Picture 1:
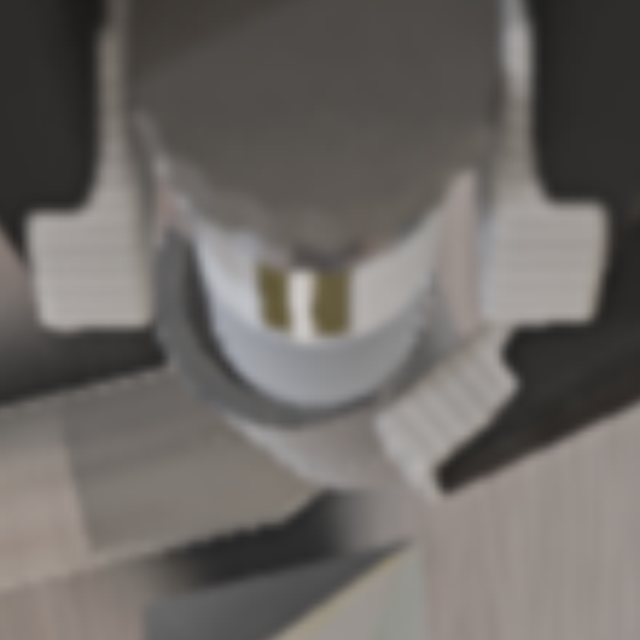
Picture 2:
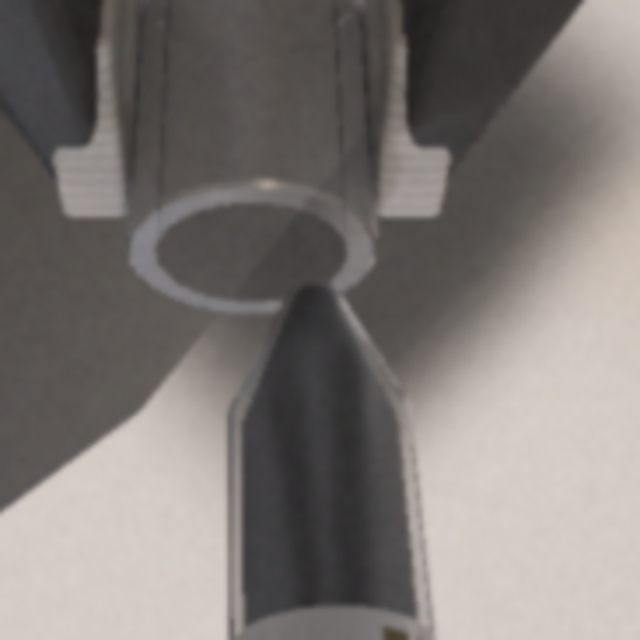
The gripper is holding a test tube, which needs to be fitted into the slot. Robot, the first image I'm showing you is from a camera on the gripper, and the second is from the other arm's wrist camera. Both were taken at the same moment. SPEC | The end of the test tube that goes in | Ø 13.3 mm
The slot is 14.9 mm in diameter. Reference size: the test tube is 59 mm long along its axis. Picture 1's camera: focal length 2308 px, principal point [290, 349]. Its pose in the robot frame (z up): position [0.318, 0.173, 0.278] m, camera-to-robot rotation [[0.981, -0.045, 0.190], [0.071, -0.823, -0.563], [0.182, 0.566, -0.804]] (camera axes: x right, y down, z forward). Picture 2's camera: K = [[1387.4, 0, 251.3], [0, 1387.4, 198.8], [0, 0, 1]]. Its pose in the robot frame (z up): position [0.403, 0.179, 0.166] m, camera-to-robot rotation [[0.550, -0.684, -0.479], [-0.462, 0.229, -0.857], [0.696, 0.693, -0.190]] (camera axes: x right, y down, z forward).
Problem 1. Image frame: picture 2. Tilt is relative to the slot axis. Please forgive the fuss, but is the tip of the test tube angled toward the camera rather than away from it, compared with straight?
No

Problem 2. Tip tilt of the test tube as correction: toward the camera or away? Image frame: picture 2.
As correction, the tip should be tilted 8° toward the camera.

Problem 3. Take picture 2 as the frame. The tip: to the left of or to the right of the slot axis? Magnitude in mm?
right, 4.6 mm

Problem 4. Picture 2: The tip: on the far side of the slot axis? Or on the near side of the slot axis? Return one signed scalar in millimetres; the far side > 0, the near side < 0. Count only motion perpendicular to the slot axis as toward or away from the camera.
1.1

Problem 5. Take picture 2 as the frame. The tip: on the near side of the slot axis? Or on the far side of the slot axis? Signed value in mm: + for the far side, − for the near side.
1.1
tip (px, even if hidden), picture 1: [318, 343]
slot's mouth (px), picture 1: [290, 287]
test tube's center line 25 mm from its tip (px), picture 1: [317, 243]
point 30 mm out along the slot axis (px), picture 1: [221, 194]
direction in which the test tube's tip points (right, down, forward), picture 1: [0.01, 0.22, 0.97]
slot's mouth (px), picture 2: [251, 255]
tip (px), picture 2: [312, 287]
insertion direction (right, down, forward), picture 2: [0.00, -0.83, 0.55]
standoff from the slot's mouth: 2.3 mm
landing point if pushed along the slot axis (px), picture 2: [311, 261]
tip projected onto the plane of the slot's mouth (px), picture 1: [322, 348]

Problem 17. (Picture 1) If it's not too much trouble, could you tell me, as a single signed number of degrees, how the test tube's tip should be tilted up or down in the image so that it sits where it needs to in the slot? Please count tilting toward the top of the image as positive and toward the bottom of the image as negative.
+4°

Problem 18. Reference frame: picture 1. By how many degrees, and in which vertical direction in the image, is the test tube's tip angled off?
4° down
